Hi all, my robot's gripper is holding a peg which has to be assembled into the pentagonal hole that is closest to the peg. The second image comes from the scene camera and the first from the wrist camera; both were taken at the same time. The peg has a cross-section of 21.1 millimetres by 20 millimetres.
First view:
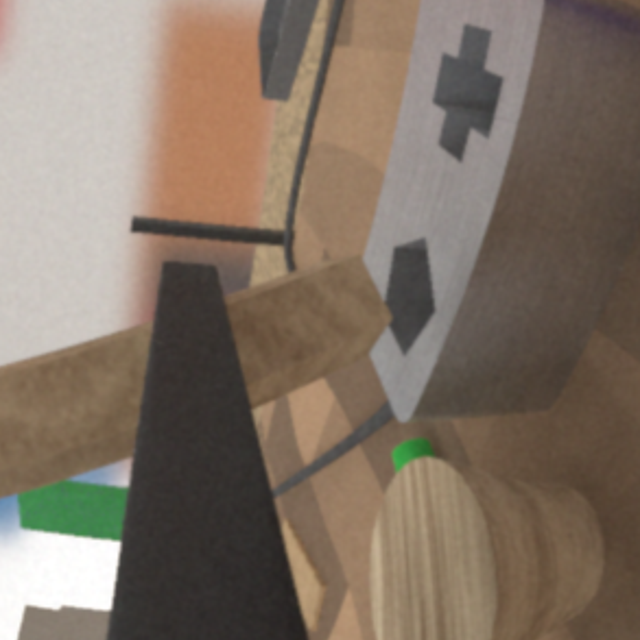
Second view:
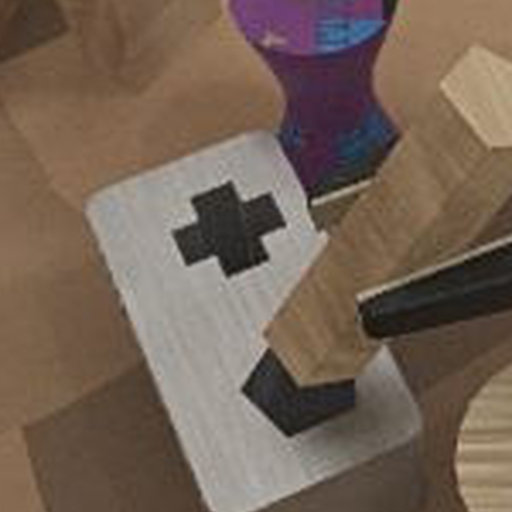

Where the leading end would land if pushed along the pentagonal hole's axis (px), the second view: (320, 374)
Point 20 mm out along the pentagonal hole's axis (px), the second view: (291, 331)
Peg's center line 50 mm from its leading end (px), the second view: (418, 205)
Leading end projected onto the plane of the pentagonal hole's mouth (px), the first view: (413, 304)
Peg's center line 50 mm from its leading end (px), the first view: (100, 399)
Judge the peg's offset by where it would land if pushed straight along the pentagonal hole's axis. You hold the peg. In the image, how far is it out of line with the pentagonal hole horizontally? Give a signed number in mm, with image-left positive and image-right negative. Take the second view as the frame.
-3.8 mm
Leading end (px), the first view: (352, 302)
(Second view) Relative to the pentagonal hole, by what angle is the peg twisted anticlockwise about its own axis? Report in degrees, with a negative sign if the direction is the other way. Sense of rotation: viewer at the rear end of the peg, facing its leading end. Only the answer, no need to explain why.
-2
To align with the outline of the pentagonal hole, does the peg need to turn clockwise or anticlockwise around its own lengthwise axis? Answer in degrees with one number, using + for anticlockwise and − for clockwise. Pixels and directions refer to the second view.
+2
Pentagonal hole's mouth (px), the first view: (407, 293)
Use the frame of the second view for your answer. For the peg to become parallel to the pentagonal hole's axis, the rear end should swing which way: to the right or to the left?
Left
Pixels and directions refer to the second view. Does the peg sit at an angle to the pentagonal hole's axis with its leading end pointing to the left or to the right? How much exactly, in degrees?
Left, 27°
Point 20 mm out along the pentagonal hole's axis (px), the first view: (314, 288)
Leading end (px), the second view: (314, 341)
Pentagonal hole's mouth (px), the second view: (302, 381)
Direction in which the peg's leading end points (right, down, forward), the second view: [-0.41, 0.59, 0.70]
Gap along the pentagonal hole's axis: 13.1 mm
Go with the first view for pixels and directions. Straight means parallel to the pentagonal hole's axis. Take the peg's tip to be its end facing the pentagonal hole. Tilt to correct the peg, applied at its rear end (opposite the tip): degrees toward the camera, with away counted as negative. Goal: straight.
-16°
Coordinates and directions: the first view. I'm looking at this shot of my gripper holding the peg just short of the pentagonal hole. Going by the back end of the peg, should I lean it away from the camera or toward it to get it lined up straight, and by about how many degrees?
Away from the camera, 16°
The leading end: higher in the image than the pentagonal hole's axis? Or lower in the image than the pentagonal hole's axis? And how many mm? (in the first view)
Lower, 2.2 mm
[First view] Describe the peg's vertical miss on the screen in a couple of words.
Too far down
